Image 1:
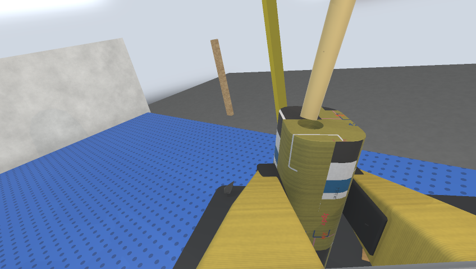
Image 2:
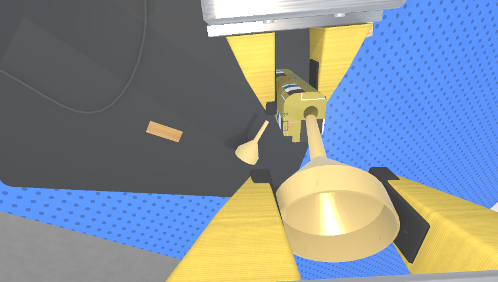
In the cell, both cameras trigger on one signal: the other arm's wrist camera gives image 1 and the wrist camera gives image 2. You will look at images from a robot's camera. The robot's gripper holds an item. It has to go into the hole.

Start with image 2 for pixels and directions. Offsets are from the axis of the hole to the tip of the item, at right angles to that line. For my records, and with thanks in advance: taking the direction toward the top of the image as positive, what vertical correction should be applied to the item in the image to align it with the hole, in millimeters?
+3.0 mm
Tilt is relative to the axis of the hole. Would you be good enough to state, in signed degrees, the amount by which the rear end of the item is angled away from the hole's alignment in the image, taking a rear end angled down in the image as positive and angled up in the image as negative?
+10°
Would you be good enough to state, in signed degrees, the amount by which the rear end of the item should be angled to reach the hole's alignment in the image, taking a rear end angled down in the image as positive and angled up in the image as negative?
-10°
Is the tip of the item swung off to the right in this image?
Yes.
